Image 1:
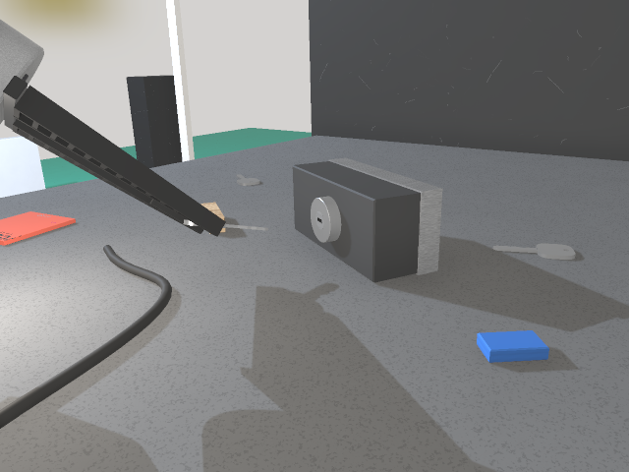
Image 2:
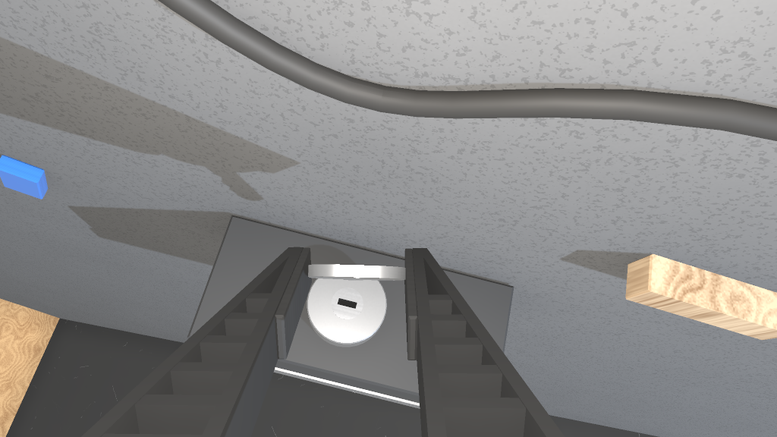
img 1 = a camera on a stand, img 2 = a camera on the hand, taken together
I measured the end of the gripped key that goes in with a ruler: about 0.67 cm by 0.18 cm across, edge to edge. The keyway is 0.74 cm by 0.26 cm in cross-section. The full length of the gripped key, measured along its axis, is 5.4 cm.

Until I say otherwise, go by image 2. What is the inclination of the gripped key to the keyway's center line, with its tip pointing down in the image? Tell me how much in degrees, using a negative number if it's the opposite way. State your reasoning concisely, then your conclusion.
Tip at x=352, y=277
50 mm back along its center line: x=357, y=271
If it were straight, that would be at x=360, y=225
The difference has a component of 44.3 px down in the image
At about 3.88 px/mm, that's 44.3 / 3.88 = 11.4 mm
Its back end leans asin(11.4 / 50) = 13° that way, so its tip points up in the image
So: -13
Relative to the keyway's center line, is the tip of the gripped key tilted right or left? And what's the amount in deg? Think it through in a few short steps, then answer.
Tip at x=352, y=277
50 mm back along its center line: x=357, y=271
If it were straight, that would be at x=360, y=225
The difference has a component of 1.2 px left
At about 4.07 px/mm, that's 1.2 / 4.07 = 0.3 mm
Its back end leans asin(0.3 / 50) = 0° that way
So: 0 degrees
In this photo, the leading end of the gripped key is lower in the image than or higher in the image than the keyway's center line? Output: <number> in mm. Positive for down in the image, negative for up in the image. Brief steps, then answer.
Tip at x=352, y=277, keyway at x=347, y=303
Gap along the axis ≈ 38.4 mm
Pushed straight in, it lands at x=348, y=302
Its miss has a component of 1.1 px up in the image
Scale that way ≈ 2.51 px/mm
Offset = 1.1 / 2.51 = 0.4 mm
So: -0.4
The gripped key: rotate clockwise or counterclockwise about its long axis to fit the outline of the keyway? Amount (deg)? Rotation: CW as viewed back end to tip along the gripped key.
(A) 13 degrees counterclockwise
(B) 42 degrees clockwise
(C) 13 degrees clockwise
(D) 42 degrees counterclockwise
C
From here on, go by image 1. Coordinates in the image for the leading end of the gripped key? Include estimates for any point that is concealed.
x=267, y=229
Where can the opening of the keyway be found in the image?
x=319, y=220
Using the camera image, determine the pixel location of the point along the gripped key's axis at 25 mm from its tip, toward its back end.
x=230, y=226
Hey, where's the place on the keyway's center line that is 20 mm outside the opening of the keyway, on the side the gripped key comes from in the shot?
x=293, y=224
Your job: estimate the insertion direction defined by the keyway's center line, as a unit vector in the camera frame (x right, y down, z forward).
[0.90, -0.15, 0.41]
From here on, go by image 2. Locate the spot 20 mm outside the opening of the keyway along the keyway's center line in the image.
x=349, y=291
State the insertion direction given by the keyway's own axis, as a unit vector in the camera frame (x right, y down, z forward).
[-0.10, 0.35, 0.93]
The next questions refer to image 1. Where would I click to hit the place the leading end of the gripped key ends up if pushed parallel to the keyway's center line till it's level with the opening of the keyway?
x=319, y=220
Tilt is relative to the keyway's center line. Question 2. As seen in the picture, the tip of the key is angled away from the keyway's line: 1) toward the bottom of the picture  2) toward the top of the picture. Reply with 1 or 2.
1
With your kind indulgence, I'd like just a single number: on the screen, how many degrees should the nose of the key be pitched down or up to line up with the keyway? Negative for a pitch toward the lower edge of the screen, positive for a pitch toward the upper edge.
+13°
